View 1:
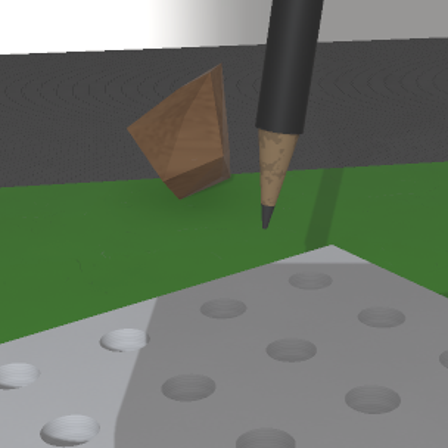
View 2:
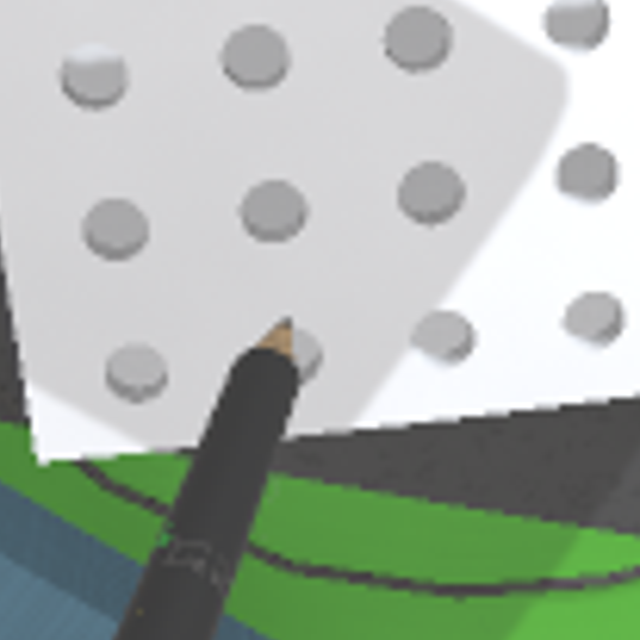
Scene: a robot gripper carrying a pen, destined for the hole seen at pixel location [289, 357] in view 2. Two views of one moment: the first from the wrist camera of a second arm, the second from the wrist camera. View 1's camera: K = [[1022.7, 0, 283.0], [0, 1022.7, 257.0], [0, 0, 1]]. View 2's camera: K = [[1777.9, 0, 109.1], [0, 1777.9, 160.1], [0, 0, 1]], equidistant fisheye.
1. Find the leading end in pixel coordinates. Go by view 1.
[264, 228]
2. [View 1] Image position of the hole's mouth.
[223, 308]
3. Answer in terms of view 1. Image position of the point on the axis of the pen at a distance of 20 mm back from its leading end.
[280, 120]
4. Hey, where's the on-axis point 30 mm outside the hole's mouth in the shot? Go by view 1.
[218, 166]
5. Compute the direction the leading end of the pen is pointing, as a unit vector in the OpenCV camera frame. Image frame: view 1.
[-0.15, 0.95, 0.28]
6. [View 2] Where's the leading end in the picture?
[287, 319]
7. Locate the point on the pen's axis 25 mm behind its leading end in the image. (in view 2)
[256, 402]
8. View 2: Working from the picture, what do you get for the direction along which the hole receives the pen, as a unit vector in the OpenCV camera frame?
[0.06, -0.30, 0.95]
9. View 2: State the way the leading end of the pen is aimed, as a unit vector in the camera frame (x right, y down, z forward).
[0.24, -0.31, 0.92]
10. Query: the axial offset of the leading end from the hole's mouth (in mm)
22.1
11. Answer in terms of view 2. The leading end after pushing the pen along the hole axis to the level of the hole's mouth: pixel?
[281, 260]
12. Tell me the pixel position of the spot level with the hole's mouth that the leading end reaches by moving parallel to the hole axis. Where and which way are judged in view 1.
[266, 336]
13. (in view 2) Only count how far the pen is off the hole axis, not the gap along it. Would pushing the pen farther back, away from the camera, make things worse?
No
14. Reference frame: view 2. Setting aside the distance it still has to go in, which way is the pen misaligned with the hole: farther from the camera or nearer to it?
Nearer
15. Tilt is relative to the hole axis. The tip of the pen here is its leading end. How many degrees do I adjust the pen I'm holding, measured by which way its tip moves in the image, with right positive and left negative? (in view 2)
-11°
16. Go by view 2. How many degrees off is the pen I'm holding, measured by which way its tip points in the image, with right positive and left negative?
11°
